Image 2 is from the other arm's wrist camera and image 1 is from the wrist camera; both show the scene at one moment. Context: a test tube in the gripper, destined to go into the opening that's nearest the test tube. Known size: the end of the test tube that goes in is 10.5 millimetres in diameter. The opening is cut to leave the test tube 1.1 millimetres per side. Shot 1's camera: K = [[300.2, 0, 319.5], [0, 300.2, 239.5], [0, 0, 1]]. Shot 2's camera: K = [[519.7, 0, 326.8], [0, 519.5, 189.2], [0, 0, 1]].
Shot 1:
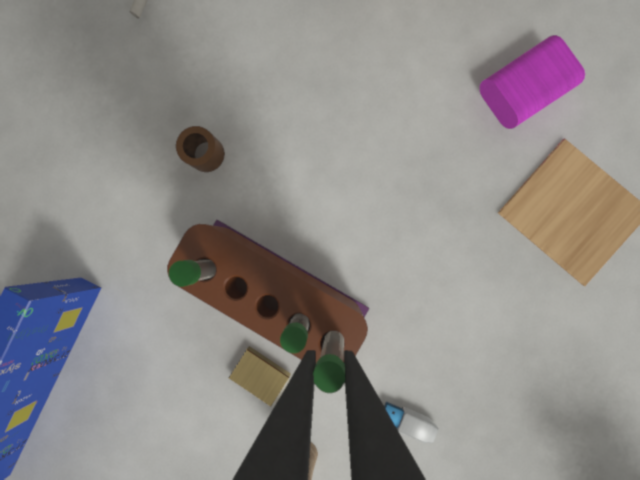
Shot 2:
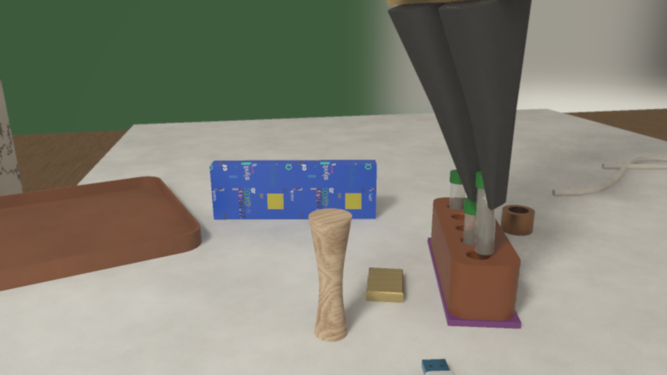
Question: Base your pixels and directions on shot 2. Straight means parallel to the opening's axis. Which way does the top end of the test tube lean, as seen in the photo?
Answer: Left
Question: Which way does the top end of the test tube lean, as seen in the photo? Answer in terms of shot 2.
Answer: Left
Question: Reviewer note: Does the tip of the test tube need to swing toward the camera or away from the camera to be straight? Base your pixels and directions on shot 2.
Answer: The tip needs to swing 2° away from the camera.
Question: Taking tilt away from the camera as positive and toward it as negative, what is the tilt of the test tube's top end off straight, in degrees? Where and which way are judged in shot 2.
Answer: +2°
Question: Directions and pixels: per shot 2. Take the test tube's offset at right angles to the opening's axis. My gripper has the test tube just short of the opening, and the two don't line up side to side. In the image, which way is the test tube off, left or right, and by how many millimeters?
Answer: Right, 3 mm
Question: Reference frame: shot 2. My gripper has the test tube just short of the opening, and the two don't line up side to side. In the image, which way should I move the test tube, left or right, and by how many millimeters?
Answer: Left, 3 mm
